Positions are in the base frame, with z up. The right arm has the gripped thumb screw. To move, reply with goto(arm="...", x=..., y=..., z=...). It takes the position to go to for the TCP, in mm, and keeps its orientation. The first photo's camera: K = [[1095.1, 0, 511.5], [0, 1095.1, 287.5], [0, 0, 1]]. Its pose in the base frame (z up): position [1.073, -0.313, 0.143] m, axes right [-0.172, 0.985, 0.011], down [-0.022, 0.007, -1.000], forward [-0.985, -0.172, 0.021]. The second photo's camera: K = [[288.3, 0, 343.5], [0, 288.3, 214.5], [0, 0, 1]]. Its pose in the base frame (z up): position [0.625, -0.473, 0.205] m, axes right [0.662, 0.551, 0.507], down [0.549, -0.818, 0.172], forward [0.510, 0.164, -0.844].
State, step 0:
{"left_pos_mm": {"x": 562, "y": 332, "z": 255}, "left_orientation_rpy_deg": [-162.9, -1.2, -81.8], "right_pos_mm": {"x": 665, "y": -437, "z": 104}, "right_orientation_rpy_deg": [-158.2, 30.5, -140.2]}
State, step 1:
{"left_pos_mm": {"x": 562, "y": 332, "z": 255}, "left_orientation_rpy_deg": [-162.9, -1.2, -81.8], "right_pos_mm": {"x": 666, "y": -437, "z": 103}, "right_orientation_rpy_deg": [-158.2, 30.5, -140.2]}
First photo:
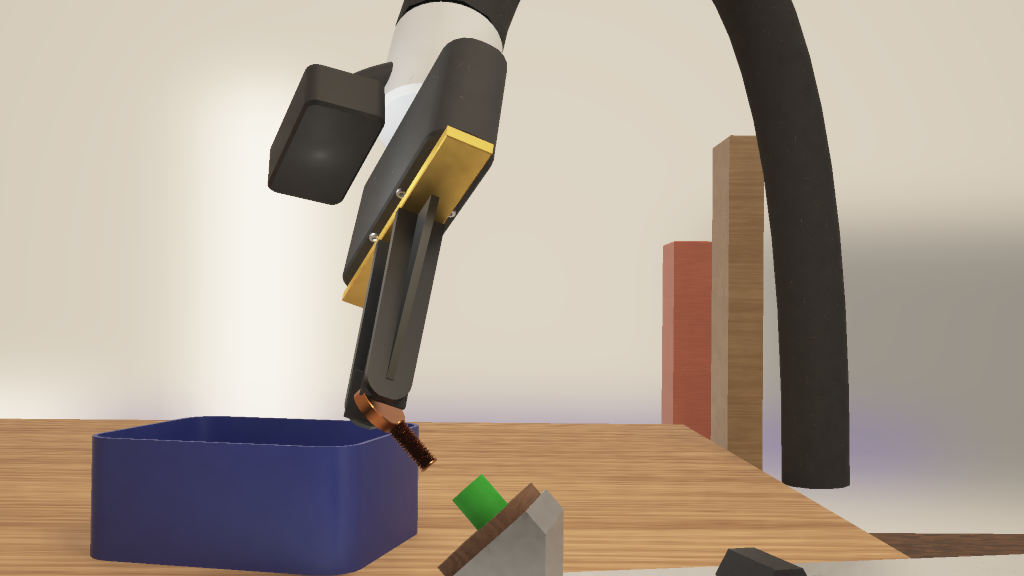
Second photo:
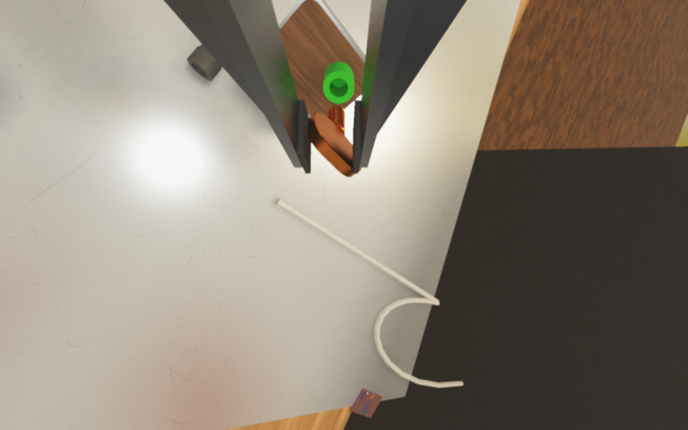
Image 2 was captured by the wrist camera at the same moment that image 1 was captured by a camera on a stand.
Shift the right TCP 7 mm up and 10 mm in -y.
goto(arm="right", x=666, y=-447, z=110)
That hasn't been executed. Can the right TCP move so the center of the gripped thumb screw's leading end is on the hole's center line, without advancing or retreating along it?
goto(arm="right", x=662, y=-434, z=106)
